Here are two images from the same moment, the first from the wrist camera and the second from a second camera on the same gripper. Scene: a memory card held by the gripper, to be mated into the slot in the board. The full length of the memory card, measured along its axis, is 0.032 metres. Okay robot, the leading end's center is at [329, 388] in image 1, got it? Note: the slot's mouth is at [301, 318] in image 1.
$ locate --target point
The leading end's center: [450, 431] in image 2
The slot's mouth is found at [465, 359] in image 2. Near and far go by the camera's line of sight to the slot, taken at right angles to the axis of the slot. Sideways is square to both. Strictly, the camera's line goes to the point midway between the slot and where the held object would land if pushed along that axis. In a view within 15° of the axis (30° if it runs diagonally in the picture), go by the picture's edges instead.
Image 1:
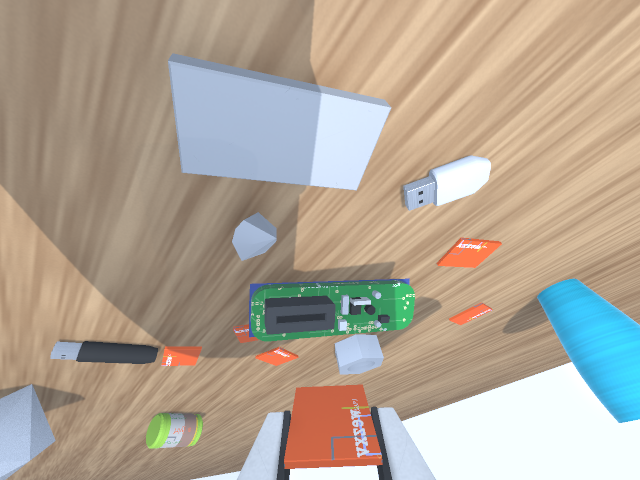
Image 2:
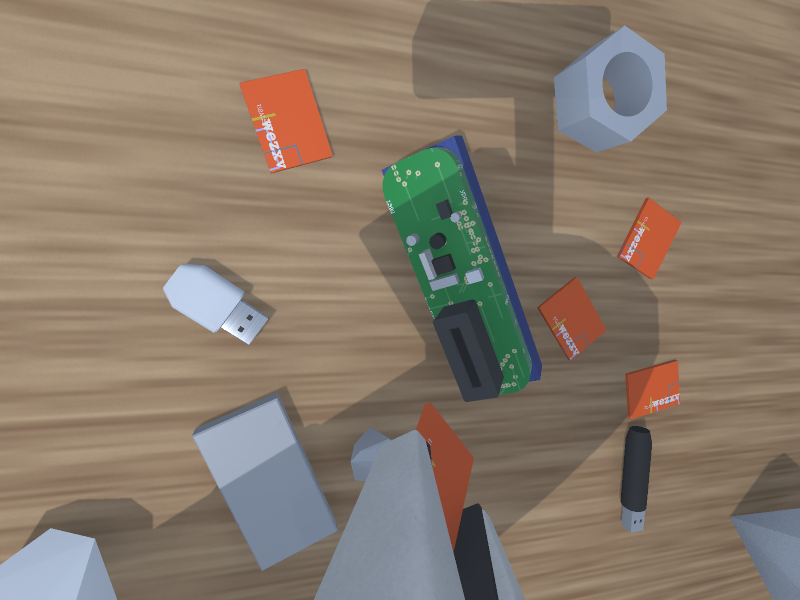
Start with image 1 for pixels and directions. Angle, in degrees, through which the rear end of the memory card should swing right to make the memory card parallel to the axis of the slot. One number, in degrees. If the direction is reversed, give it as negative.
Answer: 12
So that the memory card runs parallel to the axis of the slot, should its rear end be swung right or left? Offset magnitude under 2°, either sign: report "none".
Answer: right
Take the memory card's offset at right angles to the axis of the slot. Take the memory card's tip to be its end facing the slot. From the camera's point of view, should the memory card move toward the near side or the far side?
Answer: Toward the near side.
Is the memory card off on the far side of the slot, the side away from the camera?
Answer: Yes
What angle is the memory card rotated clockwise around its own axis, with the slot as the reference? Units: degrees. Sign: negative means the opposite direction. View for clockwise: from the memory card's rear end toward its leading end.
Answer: -5
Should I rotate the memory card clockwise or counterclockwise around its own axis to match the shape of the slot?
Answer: clockwise
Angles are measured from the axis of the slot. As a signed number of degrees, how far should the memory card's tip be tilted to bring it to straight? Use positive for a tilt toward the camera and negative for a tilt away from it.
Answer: +12°
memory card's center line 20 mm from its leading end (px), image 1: [331, 428]
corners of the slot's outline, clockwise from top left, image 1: [277, 317], [325, 314], [325, 320], [277, 323]
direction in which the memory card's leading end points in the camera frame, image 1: [0.01, -0.03, 1.00]
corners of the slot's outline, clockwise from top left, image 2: [449, 330], [458, 328], [481, 387], [472, 388]
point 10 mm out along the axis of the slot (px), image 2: [459, 372]
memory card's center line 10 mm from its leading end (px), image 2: [441, 463]
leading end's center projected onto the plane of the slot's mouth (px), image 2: [482, 353]
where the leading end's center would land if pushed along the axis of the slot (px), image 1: [303, 331]
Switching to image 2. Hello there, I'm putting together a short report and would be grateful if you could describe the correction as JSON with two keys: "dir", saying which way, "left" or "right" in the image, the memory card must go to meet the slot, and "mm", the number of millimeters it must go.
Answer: {"dir": "left", "mm": 4.9}
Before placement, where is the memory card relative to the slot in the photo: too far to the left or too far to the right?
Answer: It's too far to the right.
